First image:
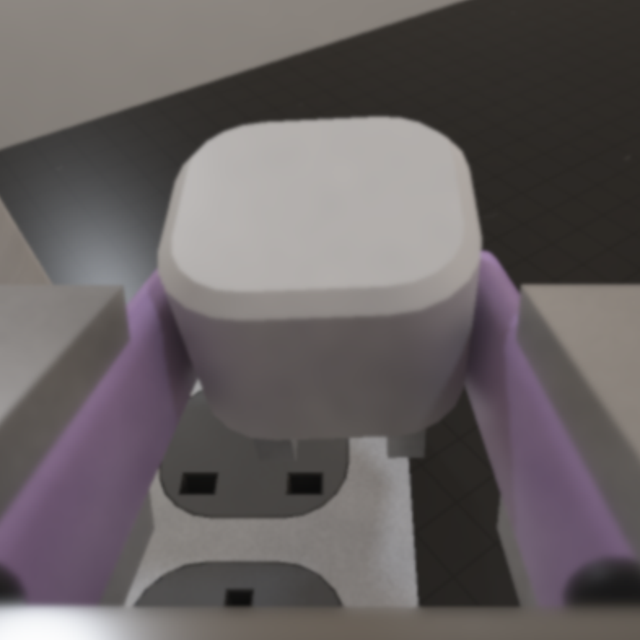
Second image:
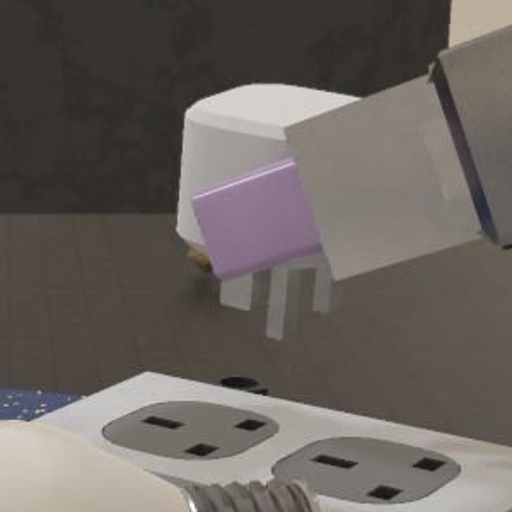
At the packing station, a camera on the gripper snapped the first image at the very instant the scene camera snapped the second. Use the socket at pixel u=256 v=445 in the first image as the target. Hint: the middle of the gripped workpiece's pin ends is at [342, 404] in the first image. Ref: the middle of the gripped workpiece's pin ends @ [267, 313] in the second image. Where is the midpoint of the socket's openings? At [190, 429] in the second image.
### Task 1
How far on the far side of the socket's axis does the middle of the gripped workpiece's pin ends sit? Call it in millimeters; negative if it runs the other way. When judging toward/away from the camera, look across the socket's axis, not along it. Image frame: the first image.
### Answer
-10.6
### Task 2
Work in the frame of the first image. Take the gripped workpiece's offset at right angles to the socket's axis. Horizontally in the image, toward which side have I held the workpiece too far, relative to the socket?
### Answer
The right.
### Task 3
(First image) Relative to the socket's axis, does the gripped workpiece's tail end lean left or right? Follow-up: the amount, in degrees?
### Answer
Left, 4°
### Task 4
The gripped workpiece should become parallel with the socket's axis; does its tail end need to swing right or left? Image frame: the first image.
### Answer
Right
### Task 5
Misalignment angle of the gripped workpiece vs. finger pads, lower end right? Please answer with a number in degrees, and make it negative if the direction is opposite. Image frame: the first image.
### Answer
3
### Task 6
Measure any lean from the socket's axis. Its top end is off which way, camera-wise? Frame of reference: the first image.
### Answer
Toward the camera.
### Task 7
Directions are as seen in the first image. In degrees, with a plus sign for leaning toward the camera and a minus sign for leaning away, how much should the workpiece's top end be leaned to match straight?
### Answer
-4°
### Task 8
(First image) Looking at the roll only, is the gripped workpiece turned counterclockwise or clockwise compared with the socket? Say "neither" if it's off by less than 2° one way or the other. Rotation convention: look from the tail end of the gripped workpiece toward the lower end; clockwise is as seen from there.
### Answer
neither
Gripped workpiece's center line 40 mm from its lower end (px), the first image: [324, 246]
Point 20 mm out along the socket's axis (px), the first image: [246, 386]
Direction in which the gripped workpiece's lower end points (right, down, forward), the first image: [0.05, 0.64, 0.77]
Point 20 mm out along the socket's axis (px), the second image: [193, 345]
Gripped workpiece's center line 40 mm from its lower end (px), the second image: [282, 145]
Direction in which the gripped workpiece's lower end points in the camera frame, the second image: [-0.02, 0.93, 0.36]
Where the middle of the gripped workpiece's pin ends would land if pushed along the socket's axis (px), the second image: [262, 415]
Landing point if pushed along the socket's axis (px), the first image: [342, 478]
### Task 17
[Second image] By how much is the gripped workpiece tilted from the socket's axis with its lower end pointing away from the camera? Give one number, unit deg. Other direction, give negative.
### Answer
5
